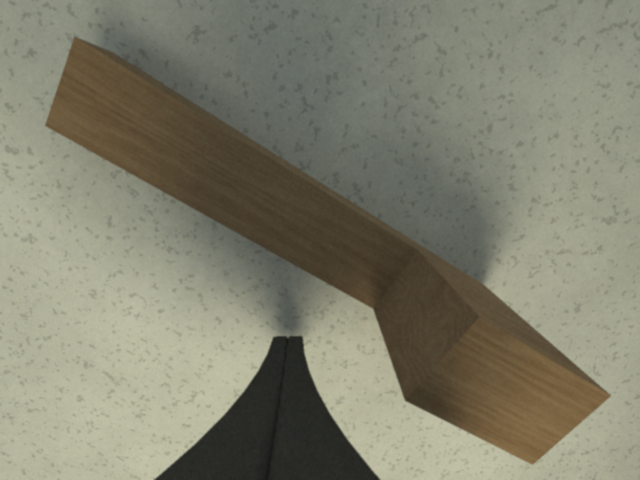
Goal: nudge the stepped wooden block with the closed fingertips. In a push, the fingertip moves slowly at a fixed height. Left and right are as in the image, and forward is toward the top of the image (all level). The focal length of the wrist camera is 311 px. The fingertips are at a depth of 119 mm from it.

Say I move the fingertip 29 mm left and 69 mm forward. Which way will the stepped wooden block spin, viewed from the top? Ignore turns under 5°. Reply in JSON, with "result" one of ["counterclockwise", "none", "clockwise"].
{"result": "clockwise"}
